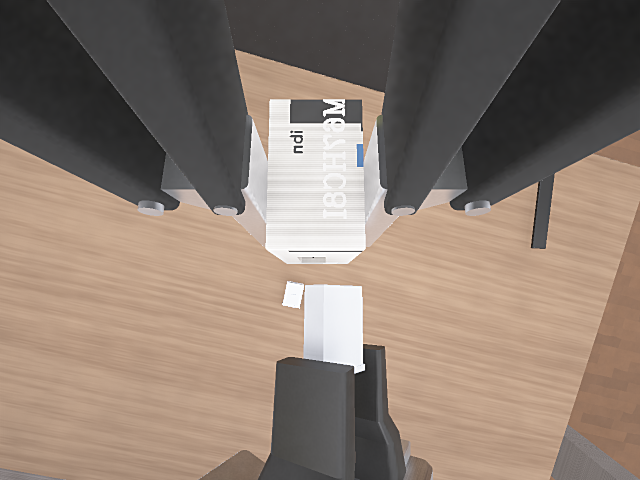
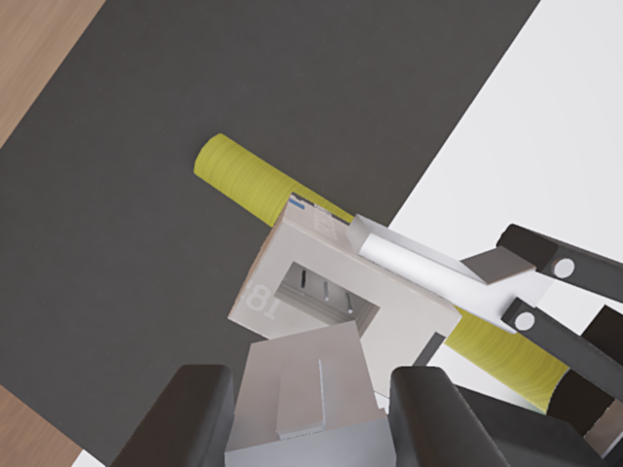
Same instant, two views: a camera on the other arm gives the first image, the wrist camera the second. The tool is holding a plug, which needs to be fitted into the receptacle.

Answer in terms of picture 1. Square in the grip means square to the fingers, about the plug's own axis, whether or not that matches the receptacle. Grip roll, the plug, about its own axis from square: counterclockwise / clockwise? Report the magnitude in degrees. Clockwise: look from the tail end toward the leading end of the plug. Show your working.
Across its leading end, its midline runs from (325, 285) to (344, 285)
Square in the fingers, that would run from (324, 285) to (346, 285)
So it's rolled about 14° counterclockwise
Final answer: Counterclockwise, 14 degrees

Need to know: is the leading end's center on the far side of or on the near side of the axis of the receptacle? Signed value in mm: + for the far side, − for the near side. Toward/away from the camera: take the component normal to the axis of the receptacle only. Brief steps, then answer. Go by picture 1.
Picture 1: leading end at (334, 285), receptacle at (312, 260)
Picture 2: leading end at (307, 350), receptacle at (327, 301)
Let g be the gap along the axis, d the offset away from picture 1's camera, and s the offset to the right in picture 1
s ≈ 7.7 mm
In picture 1 it looks 8.8 mm out along the axis: 1.0 g + 0.09 d = 8.8
In picture 2 it looks -4.6 mm across the axis (right is positive): -0.84 d - 0.55 s = -4.6
Solving: g = 8.8 mm, d = 0.4 mm
Final answer: 0.4

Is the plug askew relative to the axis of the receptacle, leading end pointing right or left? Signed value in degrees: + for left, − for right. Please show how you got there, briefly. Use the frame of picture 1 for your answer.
Leading end at (334, 285)
20 mm back along its center line: (334, 345)
If it were straight, that would be at (335, 344)
The difference has a component of 0.6 px left
At about 2.95 px/mm, that's 0.6 / 2.95 = 0.2 mm
Its tail end leans asin(0.2 / 20) = 1° that way, so its leading end points right
Final answer: -1

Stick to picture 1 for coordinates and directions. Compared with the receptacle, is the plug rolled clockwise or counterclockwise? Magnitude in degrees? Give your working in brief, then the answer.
Across its leading end, its midline runs from (325, 285) to (344, 285)
Matched to the receptacle, that would run from (322, 285) to (347, 285)
So it's rolled about 43° counterclockwise
Final answer: Counterclockwise, 43 degrees

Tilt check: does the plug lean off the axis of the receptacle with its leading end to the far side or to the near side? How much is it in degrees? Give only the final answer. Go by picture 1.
Far side, 1 degree

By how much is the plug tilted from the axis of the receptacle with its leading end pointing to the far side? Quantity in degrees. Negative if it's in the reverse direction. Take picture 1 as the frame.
1
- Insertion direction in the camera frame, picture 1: [0.00, -0.99, 0.14]
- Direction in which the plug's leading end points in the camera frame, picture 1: [0.01, -0.99, 0.16]
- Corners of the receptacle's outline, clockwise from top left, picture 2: (293, 260), (381, 307), (359, 341), (272, 296)
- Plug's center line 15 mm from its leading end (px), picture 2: (308, 396)
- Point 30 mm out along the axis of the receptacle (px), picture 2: (333, 383)
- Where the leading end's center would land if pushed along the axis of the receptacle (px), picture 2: (308, 329)
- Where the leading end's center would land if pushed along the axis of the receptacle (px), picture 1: (334, 260)

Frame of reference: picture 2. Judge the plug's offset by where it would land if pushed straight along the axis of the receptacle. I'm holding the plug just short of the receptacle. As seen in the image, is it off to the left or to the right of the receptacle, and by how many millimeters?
To the left, 4.2 mm

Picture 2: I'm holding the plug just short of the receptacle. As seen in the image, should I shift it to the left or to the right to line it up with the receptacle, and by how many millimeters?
To the right, 4.2 mm

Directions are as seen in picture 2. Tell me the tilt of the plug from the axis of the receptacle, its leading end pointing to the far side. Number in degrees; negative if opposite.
0
